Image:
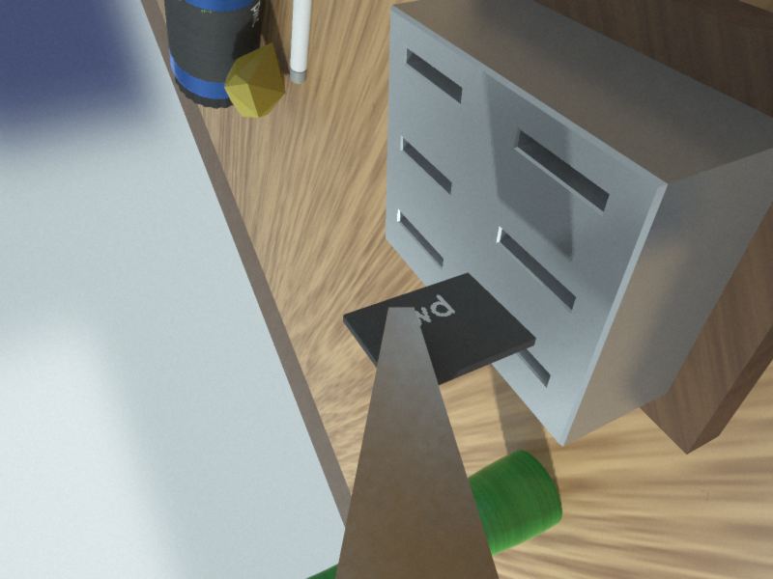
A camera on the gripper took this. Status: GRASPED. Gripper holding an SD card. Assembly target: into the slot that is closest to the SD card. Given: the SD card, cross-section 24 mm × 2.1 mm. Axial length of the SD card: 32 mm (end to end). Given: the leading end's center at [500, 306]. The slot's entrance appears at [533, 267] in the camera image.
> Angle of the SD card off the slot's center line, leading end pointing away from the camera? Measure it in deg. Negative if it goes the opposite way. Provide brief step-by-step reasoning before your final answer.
Leading end at [500, 306]
30 mm back along its center line: [378, 352]
If it were straight, that would be at [377, 354]
The difference has a component of 2.1 px towards the camera
At about 1.56 px/mm, that's 2.1 / 1.56 = 1.3 mm
Its rear end leans asin(1.3 / 30) = 2° that way, so its leading end points away from the camera
Answer: 2
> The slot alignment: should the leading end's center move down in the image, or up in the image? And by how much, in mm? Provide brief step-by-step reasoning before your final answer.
Leading end at [500, 306], slot at [533, 267]
Gap along the axis ≈ 10.8 mm
Pushed straight in, it lands at [539, 291]
Its miss has a component of 24.1 px down in the image
Scale that way ≈ 4.5 px/mm
Offset = 24.1 / 4.5 = 5.4 mm
Answer: Up, 5.4 mm
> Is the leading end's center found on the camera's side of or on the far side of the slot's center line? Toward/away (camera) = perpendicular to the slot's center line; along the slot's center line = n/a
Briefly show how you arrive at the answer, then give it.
Leading end at [500, 306], slot at [533, 267]
Gap along the axis ≈ 10.8 mm
Pushed straight in, it lands at [539, 291]
Its miss has a component of 2.9 px away from the camera
Scale that way ≈ 2.59 px/mm
Offset = 2.9 / 2.59 = 1.1 mm
Answer: Far side
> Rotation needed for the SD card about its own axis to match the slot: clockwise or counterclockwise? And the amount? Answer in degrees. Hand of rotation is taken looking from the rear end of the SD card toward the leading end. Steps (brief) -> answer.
Across its leading end, its midline runs from [468, 275] to [536, 341]
Matched to the slot, that would run from [468, 274] to [535, 343]
So it's rolled about 2° counterclockwise
Answer: Clockwise, 2°
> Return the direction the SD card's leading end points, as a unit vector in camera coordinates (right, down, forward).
[0.87, -0.29, 0.39]
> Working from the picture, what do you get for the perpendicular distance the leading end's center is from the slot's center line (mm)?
5.5 mm
